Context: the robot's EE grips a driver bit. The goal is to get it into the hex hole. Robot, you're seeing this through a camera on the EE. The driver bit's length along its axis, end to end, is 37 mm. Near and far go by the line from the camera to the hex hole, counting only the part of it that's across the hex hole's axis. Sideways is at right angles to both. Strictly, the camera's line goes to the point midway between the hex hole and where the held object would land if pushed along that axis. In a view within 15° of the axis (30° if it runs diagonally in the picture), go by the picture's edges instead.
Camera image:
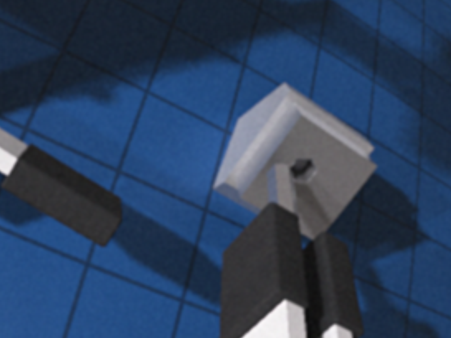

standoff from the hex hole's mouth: 6.7 mm
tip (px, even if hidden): (280,172)
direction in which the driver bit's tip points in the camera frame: [0.00, -0.60, 0.80]
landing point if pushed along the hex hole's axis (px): (275,163)
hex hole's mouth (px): (303,170)
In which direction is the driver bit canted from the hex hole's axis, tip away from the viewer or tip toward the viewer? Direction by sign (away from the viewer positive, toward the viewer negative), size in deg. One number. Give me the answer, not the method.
-7
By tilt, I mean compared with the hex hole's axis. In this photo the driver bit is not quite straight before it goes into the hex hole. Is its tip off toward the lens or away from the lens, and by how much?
Toward the lens, 7°
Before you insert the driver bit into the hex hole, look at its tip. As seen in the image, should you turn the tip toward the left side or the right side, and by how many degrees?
The left side, 11 degrees
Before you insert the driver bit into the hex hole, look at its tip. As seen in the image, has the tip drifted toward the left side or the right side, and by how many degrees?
The right side, 11 degrees
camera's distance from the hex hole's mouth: 17.1 cm
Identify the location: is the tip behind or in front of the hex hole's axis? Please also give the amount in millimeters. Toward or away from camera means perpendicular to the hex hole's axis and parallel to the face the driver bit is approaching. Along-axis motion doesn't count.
5.8 mm in front
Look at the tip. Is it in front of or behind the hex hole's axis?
in front
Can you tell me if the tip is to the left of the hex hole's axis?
yes
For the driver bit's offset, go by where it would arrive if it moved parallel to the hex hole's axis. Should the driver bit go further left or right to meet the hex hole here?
right
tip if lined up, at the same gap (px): (308,179)
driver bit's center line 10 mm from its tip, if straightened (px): (286,187)
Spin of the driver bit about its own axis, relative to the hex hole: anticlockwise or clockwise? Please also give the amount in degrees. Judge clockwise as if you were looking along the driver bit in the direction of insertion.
0°
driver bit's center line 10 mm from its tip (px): (281,194)
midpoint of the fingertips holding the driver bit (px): (284,249)
